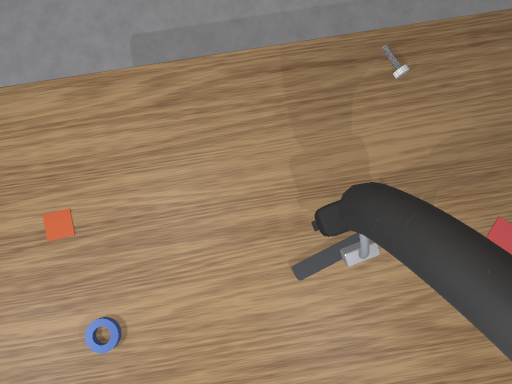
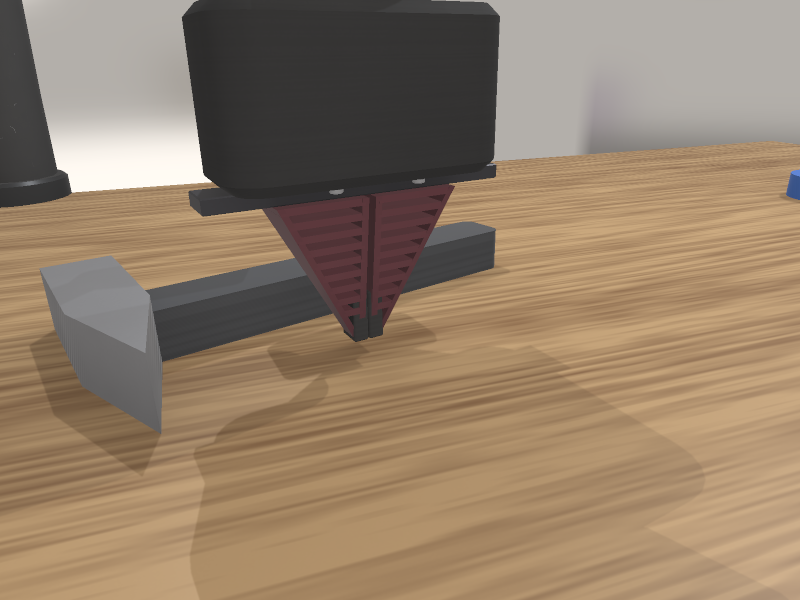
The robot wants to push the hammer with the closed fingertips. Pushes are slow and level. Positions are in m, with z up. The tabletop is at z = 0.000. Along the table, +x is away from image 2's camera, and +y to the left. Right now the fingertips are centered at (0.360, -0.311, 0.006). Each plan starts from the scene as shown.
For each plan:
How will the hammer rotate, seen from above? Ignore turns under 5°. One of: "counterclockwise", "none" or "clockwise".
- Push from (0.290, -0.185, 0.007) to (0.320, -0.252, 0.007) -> counterclockwise
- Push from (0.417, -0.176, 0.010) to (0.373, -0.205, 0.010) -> none
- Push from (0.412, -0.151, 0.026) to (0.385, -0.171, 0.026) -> none
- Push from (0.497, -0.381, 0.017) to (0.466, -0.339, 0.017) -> none
